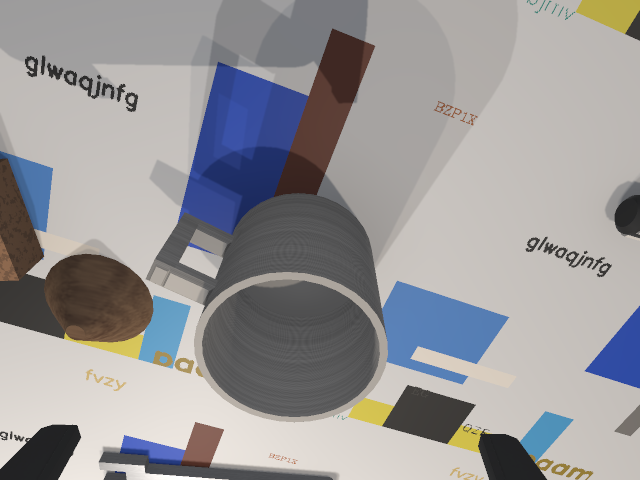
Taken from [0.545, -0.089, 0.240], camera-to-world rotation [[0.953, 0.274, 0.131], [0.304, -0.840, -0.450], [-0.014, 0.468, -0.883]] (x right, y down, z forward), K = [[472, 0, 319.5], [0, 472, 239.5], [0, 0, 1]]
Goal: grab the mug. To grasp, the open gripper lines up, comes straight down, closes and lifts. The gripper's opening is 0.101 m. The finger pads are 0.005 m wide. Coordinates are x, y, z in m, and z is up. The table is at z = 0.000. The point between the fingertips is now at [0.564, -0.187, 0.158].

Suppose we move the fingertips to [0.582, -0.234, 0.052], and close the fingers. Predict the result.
It's held firmly, and lifts cleanly.

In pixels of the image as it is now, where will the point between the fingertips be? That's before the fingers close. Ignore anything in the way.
[308, 326]

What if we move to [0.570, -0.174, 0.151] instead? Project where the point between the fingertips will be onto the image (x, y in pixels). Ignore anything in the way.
[316, 382]
